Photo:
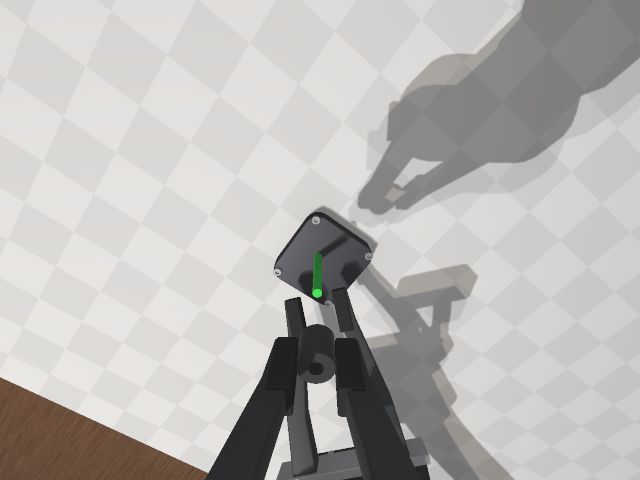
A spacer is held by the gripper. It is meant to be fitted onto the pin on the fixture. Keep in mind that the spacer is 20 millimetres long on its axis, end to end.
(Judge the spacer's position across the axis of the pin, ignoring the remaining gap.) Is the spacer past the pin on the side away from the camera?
No
